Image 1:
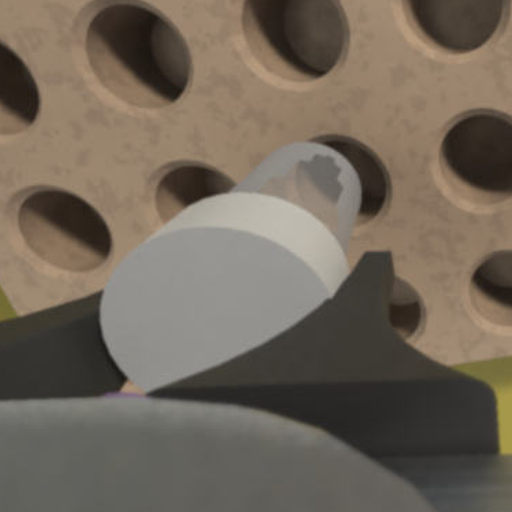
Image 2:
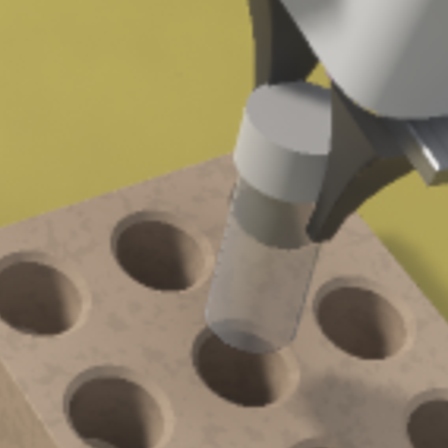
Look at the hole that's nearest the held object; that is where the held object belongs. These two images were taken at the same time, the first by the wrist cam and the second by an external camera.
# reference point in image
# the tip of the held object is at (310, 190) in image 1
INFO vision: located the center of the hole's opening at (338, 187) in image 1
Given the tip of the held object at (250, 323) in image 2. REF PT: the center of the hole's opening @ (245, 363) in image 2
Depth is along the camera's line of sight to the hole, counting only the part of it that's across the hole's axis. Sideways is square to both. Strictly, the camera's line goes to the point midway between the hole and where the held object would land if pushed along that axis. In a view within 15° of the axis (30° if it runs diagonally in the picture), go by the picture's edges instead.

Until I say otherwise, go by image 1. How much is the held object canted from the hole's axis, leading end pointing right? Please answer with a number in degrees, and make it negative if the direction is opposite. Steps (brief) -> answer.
Leading end at (310, 190)
50 mm back along its center line: (254, 282)
If it were straight, that would be at (196, 288)
The difference has a component of 56.6 px right
At about 6.95 px/mm, that's 56.6 / 6.95 = 8.1 mm
Its back end leans asin(8.1 / 50) = 9° that way, so its leading end points left
So: -9
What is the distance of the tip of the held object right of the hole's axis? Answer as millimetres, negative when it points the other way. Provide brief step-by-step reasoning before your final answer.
Leading end at (310, 190), hole at (338, 187)
Gap along the axis ≈ 18.4 mm
Pushed straight in, it lands at (334, 170)
Its miss has a component of 2.1 px left
Scale that way ≈ 3.89 px/mm
Offset = 2.1 / 3.89 = 0.5 mm
So: -0.5
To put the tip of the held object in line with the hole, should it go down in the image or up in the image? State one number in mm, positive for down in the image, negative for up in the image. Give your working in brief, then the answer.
Leading end at (310, 190), hole at (338, 187)
Gap along the axis ≈ 18.4 mm
Pushed straight in, it lands at (334, 170)
Its miss has a component of 17.5 px up in the image
Scale that way ≈ 3.81 px/mm
Offset = 17.5 / 3.81 = 4.6 mm
So: +4.6
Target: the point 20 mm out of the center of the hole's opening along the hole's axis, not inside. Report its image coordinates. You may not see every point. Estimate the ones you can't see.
(313, 212)
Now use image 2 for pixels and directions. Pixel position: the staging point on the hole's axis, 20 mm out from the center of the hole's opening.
(267, 314)
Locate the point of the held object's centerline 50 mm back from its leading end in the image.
(292, 164)
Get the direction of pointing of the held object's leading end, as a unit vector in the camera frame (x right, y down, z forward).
[-0.10, 0.80, 0.59]
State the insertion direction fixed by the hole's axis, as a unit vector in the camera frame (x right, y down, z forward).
[-0.17, 0.69, 0.70]
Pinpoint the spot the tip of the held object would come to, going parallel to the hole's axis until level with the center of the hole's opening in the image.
(230, 368)
